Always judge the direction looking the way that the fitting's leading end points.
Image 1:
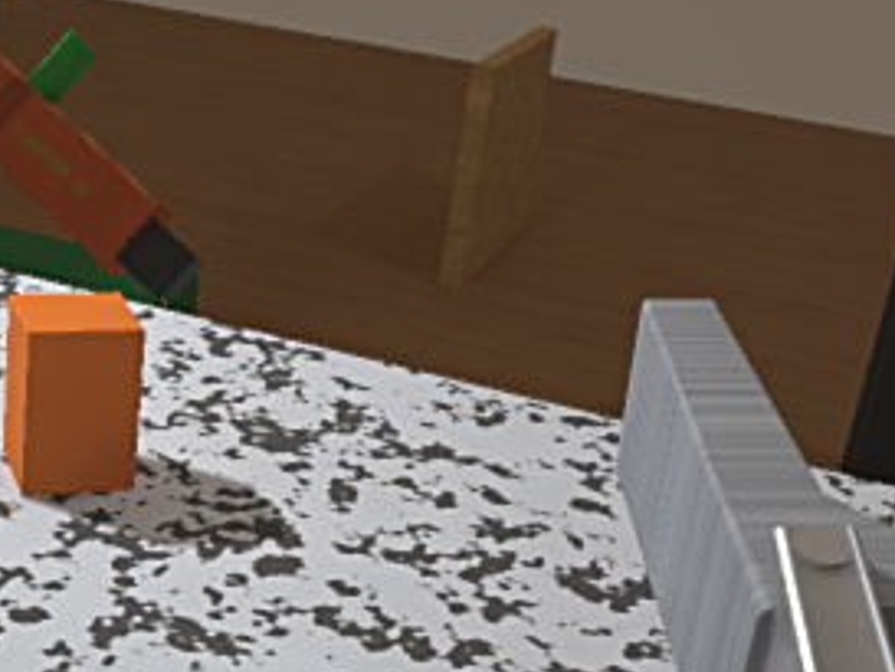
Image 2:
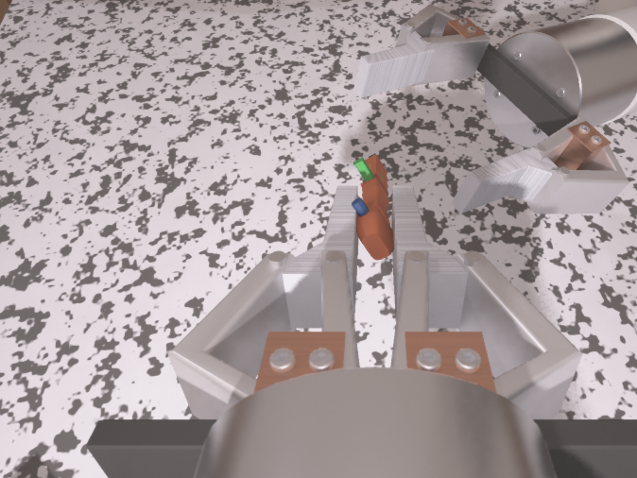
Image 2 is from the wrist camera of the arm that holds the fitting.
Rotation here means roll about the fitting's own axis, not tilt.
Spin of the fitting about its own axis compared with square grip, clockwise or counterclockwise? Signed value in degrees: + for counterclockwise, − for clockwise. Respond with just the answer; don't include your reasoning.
29.9
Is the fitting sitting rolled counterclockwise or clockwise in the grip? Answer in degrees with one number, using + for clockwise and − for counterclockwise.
-29.9
